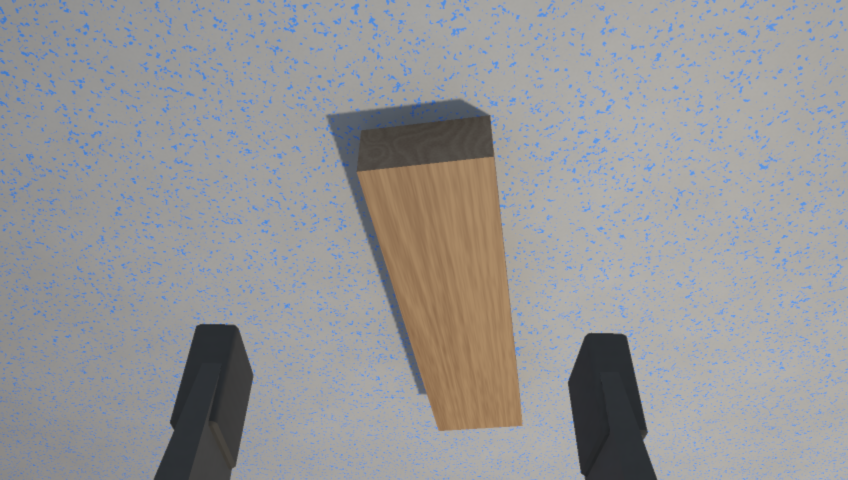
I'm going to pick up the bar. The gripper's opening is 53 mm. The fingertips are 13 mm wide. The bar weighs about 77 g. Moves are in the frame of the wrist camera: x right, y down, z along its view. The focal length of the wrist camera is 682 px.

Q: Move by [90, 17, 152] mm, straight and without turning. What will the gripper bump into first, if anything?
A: Nothing

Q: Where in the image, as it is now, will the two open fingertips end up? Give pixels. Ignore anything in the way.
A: [583, 330] and [720, 333]

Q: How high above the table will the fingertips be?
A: 18 mm

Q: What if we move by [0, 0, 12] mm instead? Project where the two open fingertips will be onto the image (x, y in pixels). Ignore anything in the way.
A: [264, 340] and [560, 346]
